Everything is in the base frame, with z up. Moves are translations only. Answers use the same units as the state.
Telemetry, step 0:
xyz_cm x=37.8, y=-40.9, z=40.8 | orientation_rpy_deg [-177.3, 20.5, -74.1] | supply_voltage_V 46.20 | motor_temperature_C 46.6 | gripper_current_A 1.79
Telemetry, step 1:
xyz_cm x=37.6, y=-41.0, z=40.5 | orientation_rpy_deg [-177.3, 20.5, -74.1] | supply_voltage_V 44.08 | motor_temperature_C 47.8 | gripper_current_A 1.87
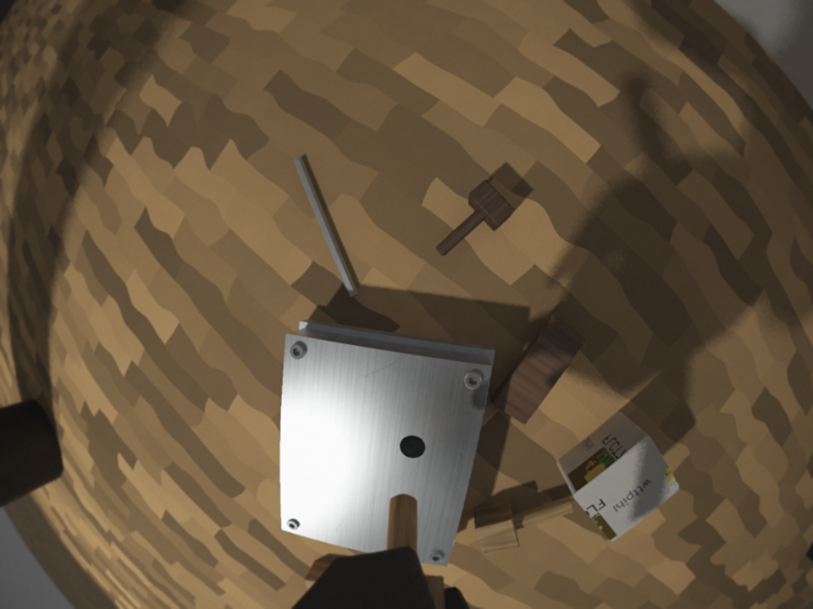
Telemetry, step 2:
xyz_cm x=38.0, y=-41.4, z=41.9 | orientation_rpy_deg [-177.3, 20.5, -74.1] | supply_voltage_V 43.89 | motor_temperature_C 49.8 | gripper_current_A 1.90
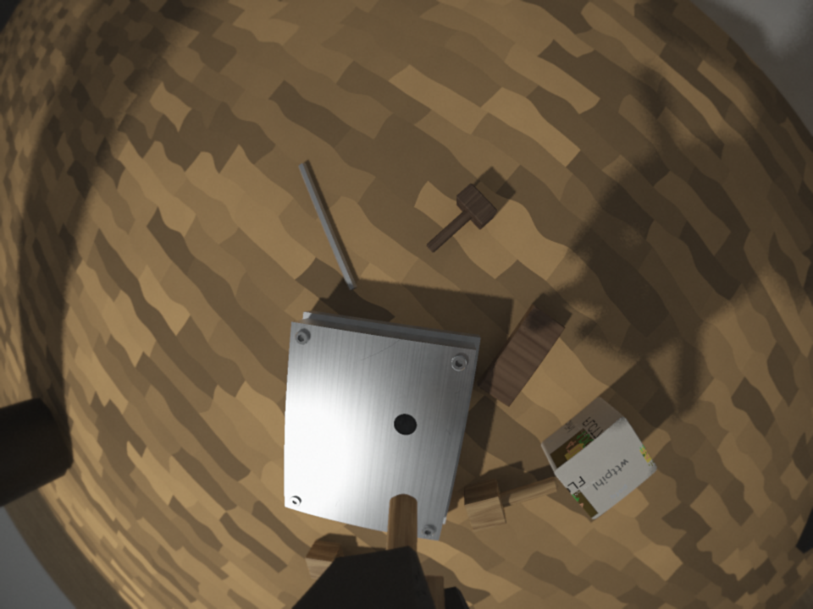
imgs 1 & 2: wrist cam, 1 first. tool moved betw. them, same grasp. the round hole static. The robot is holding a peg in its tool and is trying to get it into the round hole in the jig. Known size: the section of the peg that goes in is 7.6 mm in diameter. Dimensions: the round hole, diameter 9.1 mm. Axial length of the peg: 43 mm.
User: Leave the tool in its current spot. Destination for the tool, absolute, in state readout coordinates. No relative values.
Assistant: x=38.0, y=-41.4, z=41.9
